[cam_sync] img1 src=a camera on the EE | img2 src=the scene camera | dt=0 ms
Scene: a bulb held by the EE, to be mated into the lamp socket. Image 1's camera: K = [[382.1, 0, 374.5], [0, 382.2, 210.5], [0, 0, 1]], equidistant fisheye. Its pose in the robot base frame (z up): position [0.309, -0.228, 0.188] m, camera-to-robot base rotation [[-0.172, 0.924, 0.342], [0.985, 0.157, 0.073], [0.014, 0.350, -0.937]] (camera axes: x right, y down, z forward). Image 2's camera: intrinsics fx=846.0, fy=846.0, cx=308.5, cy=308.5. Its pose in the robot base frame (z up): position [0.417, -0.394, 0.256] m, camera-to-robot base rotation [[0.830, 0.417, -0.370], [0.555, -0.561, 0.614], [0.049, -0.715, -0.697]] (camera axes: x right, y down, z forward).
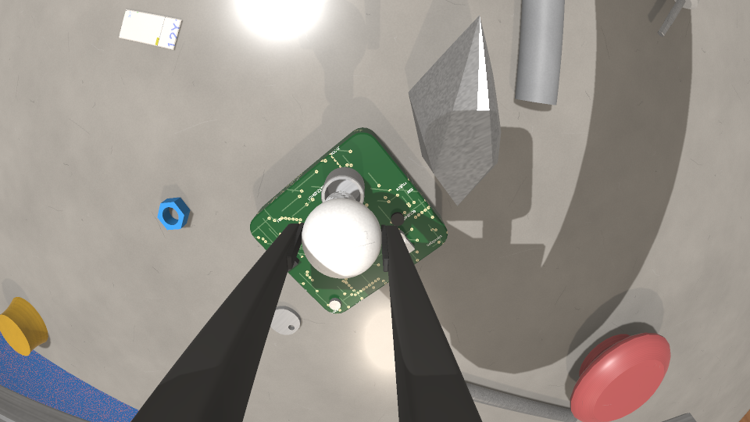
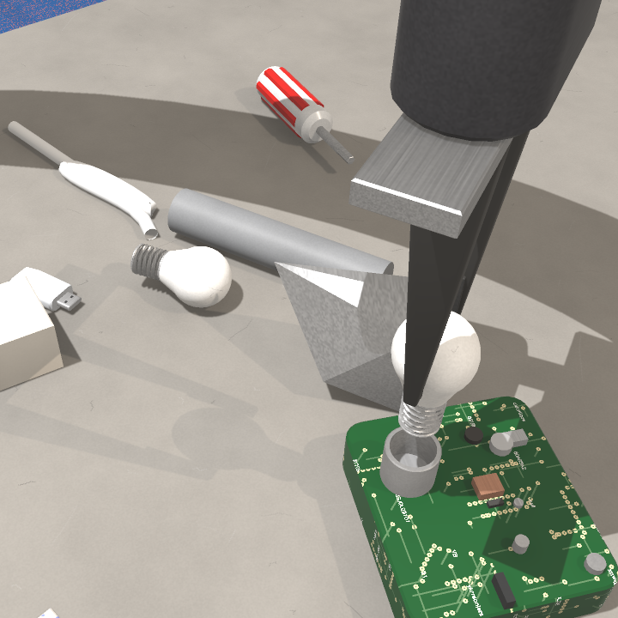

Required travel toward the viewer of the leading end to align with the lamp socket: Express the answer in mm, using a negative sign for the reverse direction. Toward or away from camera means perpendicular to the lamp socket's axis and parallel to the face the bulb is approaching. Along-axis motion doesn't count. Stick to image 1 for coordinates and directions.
0

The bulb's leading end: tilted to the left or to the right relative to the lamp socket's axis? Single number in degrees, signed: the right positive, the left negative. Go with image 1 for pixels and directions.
-5

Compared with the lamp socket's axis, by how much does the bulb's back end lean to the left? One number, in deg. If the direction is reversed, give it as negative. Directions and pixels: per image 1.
-5

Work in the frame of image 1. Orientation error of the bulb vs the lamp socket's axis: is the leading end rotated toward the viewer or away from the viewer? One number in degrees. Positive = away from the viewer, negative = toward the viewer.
1
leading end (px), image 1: [340, 207]
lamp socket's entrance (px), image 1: [342, 196]
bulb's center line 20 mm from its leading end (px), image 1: [341, 226]
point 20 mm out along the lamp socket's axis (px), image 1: [339, 213]
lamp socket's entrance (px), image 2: [413, 447]
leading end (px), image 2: [419, 422]
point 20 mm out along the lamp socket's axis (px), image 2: [421, 408]
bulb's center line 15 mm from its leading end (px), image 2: [427, 388]
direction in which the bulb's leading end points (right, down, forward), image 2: [-0.08, 0.76, 0.64]
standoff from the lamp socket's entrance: 13 mm
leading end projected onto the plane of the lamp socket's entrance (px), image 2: [413, 447]
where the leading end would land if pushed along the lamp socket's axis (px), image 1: [342, 196]
